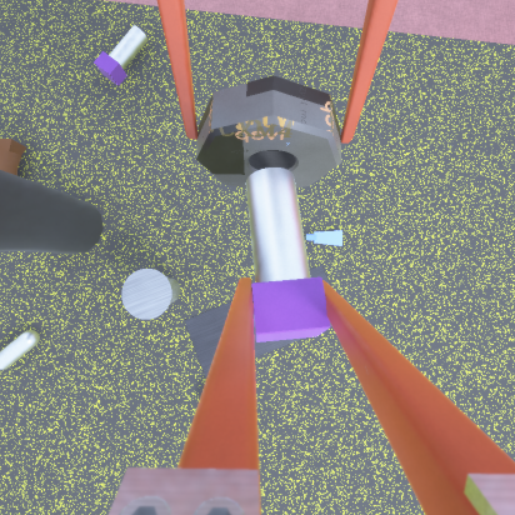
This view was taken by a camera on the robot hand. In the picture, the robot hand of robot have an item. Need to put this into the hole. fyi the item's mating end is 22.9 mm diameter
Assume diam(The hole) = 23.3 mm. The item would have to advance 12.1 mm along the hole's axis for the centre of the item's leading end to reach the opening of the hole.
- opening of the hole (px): [272, 163]
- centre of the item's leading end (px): [270, 181]
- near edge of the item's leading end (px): [269, 167]
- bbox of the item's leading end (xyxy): [246, 167, 294, 194]
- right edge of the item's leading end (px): [294, 179]
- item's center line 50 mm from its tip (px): [283, 284]
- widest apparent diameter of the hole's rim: 47 px
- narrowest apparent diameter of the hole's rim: 23 px
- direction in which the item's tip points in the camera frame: [-0.09, -0.92, 0.38]
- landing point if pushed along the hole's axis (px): [270, 158]
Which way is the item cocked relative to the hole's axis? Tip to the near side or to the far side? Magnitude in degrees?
far side, 7.1°
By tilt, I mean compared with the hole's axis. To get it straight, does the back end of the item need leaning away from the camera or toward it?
Away from the camera
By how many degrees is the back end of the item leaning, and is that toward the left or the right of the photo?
7.0°, toward the right.
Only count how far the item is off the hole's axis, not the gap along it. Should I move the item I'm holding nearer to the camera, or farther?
I should move it farther.
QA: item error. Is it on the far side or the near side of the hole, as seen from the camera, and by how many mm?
Near side, 5 mm
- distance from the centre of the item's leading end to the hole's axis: 5 mm
